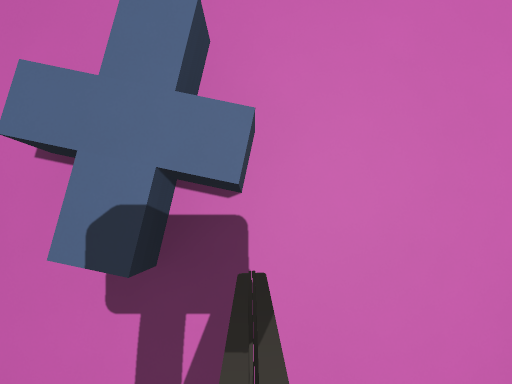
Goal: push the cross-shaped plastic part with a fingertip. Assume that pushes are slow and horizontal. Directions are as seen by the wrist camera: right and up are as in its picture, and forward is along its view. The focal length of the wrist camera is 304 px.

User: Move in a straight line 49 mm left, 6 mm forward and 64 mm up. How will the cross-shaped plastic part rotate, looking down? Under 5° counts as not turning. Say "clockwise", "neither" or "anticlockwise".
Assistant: neither
